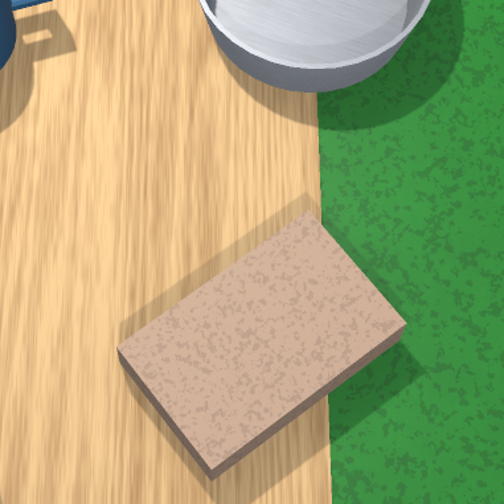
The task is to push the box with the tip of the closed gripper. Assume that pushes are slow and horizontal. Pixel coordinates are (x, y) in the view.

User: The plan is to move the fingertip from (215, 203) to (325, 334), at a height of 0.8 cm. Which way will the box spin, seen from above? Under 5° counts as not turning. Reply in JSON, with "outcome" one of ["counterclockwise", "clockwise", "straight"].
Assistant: {"outcome": "clockwise"}
